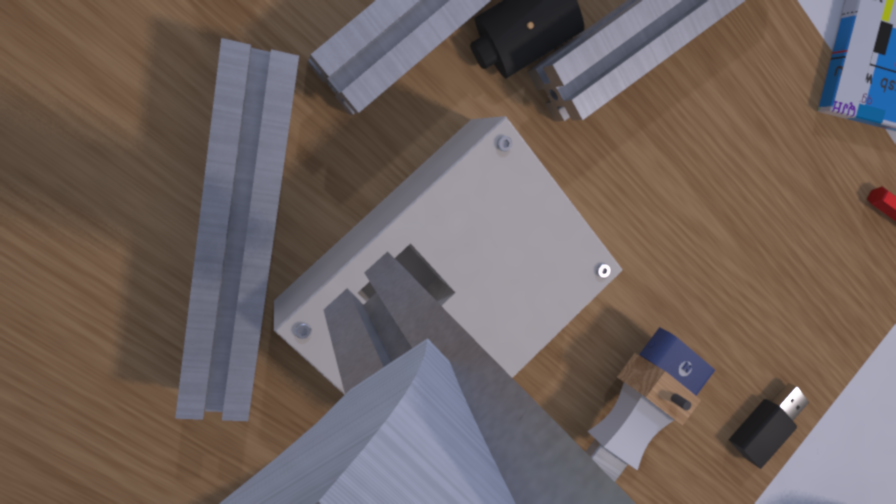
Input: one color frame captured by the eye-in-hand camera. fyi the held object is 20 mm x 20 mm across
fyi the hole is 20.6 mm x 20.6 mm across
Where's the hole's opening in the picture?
(407, 292)

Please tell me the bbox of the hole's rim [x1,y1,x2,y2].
[357, 243, 455, 340]

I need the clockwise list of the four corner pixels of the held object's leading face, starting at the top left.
(323, 309), (387, 251), (441, 309), (380, 366)

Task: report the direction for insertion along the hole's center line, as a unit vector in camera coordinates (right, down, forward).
[-0.29, -0.19, 0.94]

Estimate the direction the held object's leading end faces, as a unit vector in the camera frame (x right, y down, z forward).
[-0.28, -0.18, 0.94]

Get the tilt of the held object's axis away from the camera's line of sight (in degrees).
18°

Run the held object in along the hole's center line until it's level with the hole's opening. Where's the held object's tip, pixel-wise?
(366, 282)

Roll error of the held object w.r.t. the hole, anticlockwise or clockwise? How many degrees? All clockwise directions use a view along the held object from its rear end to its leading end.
Clockwise, 1°

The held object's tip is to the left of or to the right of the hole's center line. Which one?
Left

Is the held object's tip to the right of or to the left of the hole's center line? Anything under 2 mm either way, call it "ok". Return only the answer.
Left

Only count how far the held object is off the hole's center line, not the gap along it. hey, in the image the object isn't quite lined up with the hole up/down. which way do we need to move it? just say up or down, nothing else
down
